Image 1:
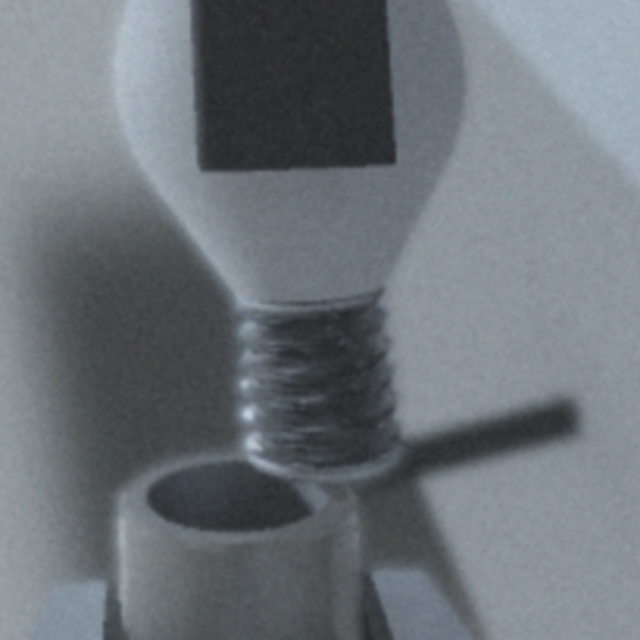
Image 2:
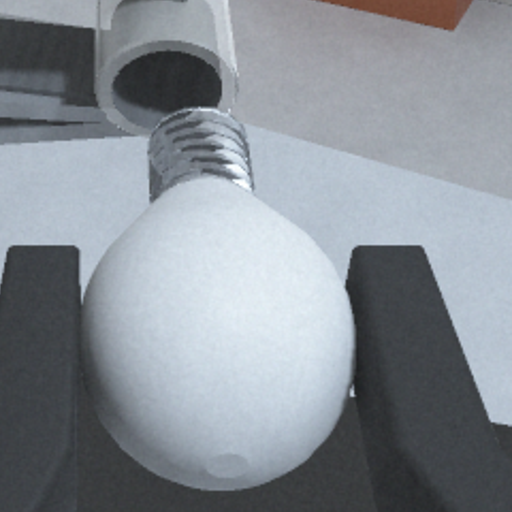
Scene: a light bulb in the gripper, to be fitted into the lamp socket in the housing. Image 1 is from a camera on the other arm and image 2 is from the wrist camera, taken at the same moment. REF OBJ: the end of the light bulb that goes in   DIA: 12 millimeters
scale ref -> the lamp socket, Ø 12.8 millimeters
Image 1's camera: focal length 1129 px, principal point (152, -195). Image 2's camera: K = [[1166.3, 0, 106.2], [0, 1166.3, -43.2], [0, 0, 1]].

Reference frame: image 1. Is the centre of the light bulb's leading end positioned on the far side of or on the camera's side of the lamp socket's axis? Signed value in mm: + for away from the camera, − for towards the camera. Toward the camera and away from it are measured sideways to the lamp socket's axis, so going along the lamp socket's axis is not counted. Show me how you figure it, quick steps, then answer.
Image 1: leading end at (326, 454), lamp socket at (235, 493)
Image 2: leading end at (197, 140), lamp socket at (166, 92)
Let g be the gap along the axis, d the offset away from image 1's camera, and s the offset to the right in image 1
s ≈ 6.6 mm
In image 1 it looks 2.3 mm out along the axis: 0.94 g + 0.34 d - 0.01 s = 2.3
In image 2 it looks 3.2 mm across the axis (right is positive): 0.99 d - 0.16 s = 3.2
Solving: g = 1.0 mm, d = 4.3 mm
Final answer: +4.3
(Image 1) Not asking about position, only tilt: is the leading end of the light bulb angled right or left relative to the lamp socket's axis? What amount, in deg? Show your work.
Leading end at (326, 454)
10 mm back along its center line: (311, 310)
If it were straight, that would be at (316, 310)
The difference has a component of 5.3 px left
At about 13.32 px/mm, that's 5.3 / 13.32 = 0.4 mm
Its tail end leans asin(0.4 / 10) = 2° that way, so its leading end points right
Final answer: right, 2 degrees
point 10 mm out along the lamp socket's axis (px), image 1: (228, 341)
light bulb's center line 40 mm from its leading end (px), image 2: (226, 452)
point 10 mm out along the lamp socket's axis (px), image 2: (170, 156)
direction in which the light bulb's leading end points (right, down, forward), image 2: [0.00, -0.57, 0.82]
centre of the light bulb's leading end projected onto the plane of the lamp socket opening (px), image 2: (196, 134)
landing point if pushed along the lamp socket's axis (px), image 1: (327, 469)
